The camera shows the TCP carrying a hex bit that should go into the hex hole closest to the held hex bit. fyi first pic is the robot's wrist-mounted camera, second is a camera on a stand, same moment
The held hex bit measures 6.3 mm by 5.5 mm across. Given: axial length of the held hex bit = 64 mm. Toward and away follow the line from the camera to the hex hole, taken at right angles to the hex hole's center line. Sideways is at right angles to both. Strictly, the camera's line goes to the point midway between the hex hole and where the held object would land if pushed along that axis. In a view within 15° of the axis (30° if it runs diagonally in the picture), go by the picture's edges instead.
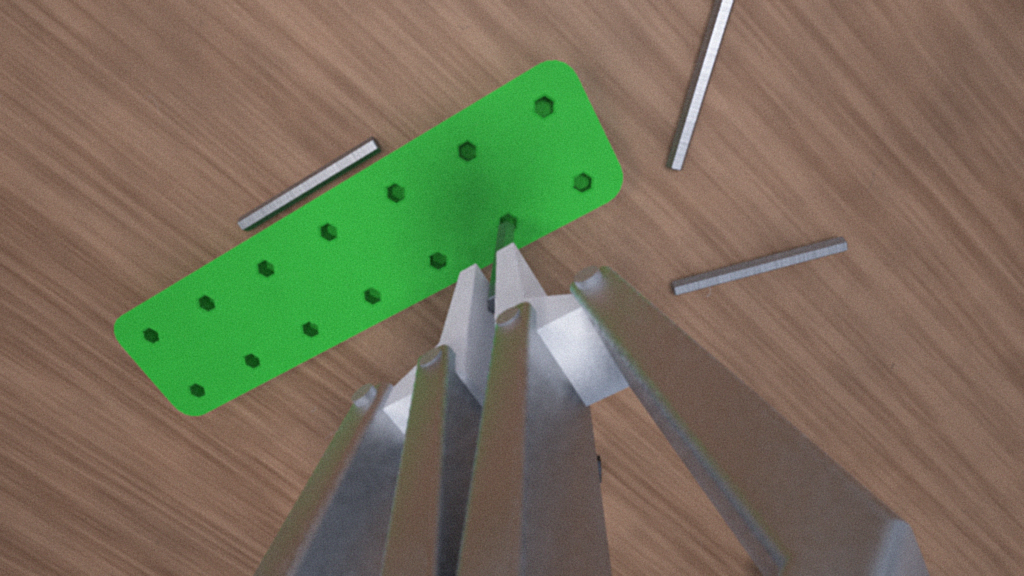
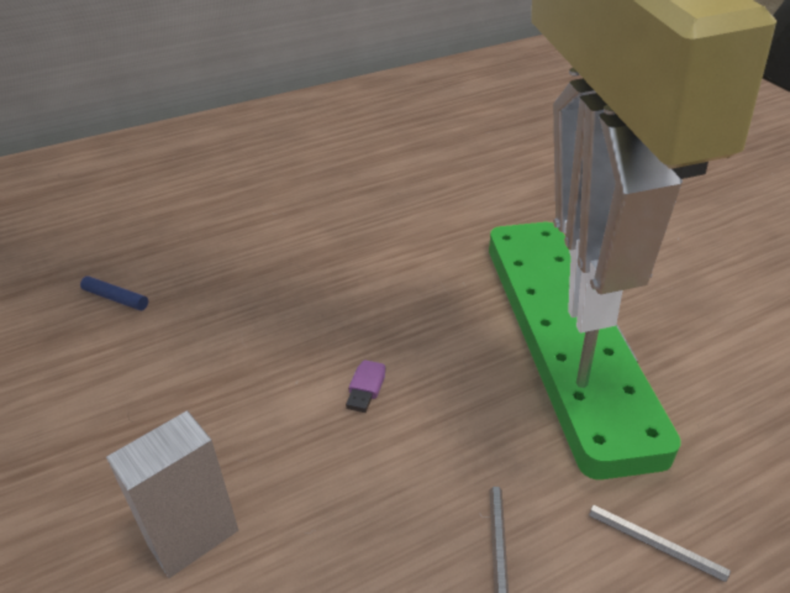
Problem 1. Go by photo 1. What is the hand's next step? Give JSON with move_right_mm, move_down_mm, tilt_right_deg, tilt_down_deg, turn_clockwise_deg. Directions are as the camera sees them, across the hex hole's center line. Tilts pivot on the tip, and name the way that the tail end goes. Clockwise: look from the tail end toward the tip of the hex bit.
{"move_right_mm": 0.0, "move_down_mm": -0.1, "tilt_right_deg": -1, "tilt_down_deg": -2, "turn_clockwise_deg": 1}
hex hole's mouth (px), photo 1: [507, 223]
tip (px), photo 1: [506, 229]
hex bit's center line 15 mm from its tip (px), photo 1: [505, 242]
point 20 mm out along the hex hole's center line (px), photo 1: [505, 237]
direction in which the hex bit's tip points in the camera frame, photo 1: [0.03, -0.38, 0.93]
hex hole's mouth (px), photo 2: [579, 395]
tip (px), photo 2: [581, 384]
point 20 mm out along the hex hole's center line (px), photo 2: [585, 369]
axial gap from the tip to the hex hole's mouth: 8.6 mm
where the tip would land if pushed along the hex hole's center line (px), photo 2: [579, 395]
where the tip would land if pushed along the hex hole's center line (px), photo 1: [507, 223]
